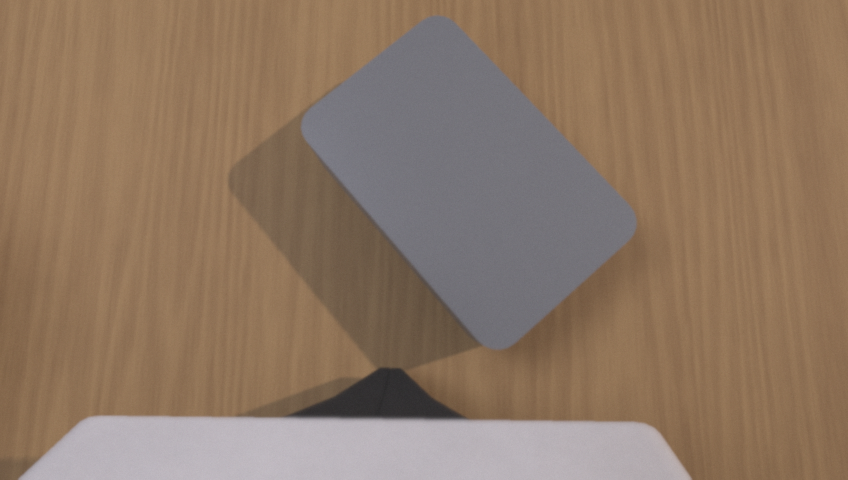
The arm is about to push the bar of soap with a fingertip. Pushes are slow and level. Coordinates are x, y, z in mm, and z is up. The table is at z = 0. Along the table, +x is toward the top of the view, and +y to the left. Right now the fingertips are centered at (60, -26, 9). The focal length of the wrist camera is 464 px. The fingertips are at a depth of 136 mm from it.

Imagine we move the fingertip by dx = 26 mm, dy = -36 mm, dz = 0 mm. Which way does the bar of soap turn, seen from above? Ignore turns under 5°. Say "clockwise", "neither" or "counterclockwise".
counterclockwise

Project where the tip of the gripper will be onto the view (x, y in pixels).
(509, 289)

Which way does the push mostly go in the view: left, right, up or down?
right

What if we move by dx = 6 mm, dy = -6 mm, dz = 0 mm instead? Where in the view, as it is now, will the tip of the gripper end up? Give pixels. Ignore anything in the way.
(412, 358)

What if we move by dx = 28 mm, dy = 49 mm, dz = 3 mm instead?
(228, 281)

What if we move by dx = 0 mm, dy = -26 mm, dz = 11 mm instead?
(485, 384)
